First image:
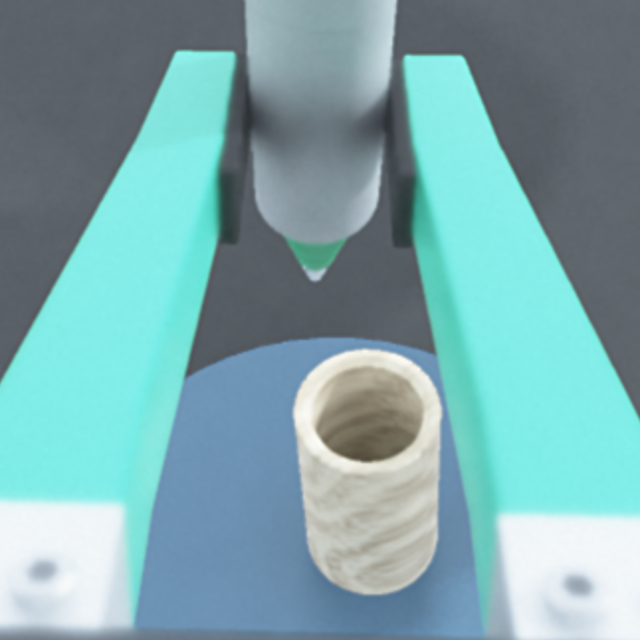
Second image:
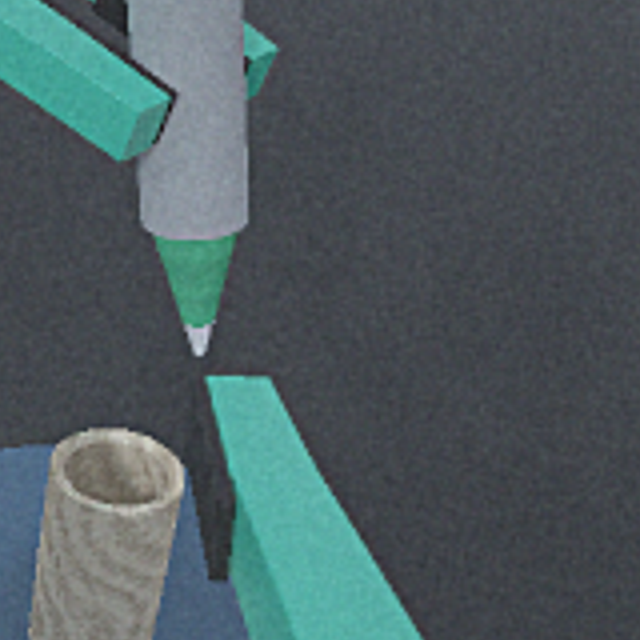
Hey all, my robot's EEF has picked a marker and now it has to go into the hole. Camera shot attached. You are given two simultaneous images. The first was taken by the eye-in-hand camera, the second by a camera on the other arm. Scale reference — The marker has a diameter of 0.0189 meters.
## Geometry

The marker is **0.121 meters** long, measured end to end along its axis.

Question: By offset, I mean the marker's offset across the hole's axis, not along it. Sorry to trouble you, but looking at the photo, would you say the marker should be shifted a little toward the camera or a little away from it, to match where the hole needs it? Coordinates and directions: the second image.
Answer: toward

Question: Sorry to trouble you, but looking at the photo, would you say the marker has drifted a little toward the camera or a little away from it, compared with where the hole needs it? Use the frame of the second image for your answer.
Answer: away

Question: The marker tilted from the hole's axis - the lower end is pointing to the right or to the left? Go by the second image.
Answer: Right

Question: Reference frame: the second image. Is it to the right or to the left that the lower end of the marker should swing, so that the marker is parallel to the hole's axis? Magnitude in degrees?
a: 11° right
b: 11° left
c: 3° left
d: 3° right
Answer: b

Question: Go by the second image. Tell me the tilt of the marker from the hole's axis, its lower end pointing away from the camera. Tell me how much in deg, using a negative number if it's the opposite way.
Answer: -2

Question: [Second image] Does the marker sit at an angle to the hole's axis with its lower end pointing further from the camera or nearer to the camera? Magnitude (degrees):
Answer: 2° nearer

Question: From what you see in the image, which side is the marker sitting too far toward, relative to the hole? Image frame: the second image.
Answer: The right

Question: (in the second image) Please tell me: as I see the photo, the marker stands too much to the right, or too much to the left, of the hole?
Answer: Too much to the right
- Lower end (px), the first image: x=315, y=275
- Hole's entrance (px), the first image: x=367, y=408
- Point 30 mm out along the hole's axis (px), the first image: x=363, y=305
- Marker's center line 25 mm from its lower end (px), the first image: x=316, y=197
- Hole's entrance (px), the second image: x=117, y=468
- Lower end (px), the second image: x=199, y=352
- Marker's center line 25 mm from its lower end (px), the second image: x=195, y=228
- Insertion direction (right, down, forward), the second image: [-0.07, 0.78, 0.62]
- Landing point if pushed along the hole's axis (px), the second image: x=176, y=470
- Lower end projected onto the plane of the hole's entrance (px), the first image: x=322, y=370

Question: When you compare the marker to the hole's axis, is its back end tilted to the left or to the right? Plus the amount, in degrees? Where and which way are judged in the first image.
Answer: 3° right

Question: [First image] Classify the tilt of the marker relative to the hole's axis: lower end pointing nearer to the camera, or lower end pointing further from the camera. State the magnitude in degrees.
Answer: 11° further
